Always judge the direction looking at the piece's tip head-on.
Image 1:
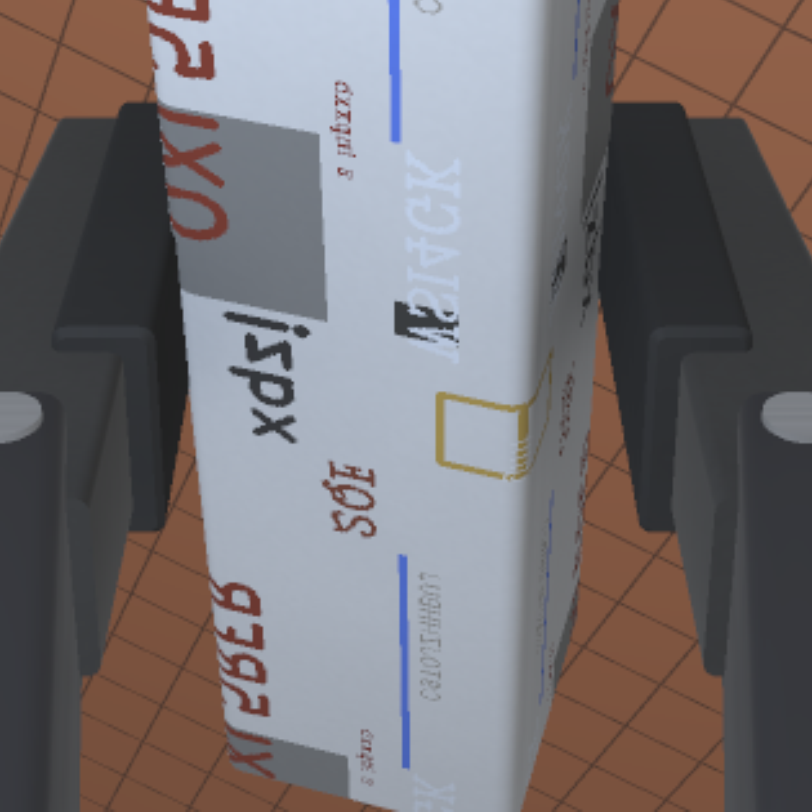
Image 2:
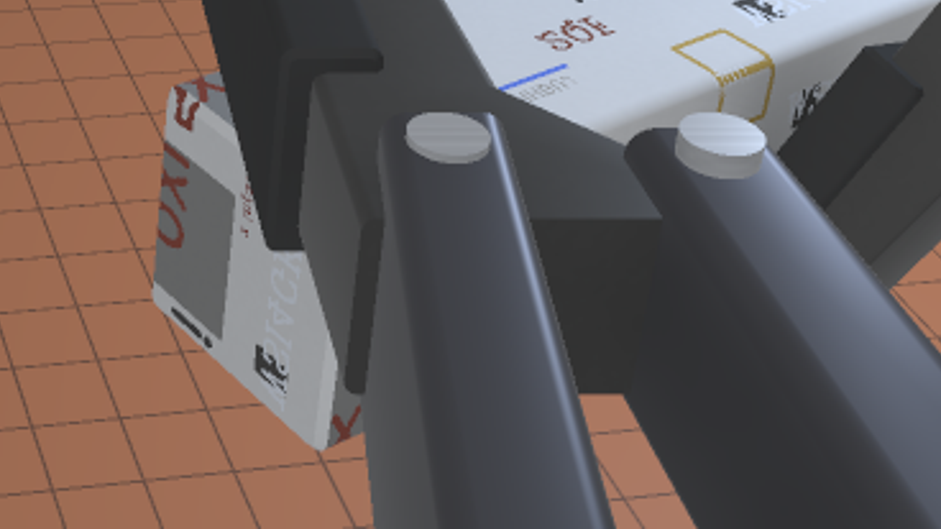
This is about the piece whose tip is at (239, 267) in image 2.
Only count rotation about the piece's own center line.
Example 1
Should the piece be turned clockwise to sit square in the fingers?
Yes
